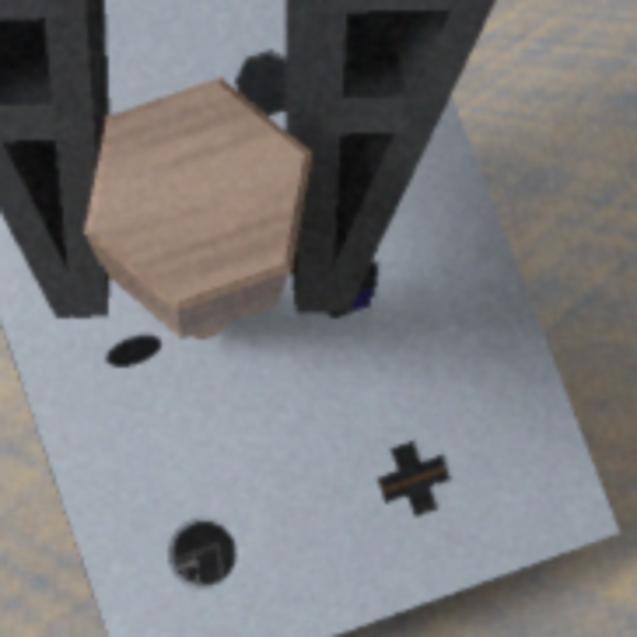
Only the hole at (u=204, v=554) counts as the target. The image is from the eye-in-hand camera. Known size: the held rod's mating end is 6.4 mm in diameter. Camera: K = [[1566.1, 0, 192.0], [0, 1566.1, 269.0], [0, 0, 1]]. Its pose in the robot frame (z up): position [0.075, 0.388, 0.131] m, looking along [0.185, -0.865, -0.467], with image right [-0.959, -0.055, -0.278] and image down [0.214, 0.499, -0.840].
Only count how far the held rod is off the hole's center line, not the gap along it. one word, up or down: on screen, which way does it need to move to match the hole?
down
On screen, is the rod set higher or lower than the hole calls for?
higher
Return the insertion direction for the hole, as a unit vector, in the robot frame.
[0.20, -0.79, -0.57]
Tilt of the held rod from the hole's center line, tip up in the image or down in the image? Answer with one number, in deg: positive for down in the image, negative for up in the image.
0
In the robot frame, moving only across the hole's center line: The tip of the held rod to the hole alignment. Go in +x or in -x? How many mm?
+x, 5 mm
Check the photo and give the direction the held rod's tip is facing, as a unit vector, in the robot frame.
[0.20, -0.79, -0.57]
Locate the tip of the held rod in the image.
[201, 309]
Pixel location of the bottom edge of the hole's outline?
[204, 587]
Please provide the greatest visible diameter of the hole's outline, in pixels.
66 px
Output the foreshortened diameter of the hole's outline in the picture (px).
64 px
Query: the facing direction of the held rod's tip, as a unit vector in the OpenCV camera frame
[0.01, 0.13, 0.99]
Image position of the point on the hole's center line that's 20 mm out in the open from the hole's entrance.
[204, 565]
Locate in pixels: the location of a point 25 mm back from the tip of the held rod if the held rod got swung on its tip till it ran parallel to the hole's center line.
[200, 280]
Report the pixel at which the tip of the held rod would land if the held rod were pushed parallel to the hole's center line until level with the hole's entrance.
[201, 314]
